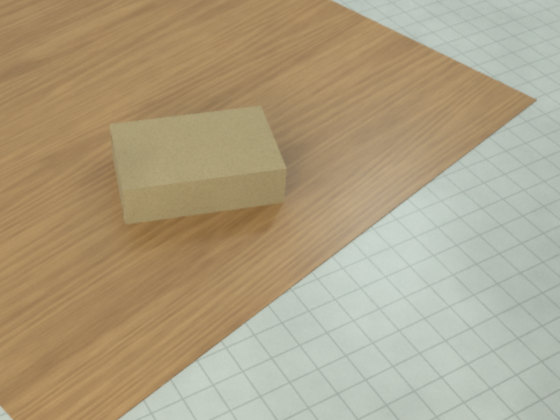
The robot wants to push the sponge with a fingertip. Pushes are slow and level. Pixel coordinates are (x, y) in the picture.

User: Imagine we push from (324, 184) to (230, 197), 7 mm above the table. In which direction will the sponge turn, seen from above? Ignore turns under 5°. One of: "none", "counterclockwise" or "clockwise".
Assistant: clockwise
